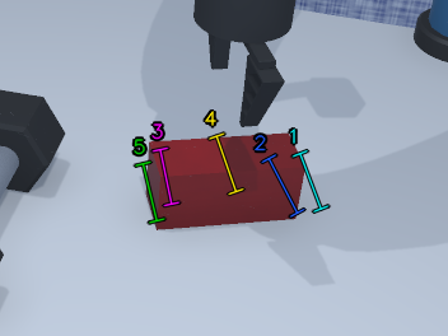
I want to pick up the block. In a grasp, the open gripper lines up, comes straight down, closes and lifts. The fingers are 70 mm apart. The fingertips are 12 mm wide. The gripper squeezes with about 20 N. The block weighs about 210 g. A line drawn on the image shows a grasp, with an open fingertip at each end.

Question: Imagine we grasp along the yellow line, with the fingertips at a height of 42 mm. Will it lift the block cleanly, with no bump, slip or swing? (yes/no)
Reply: yes
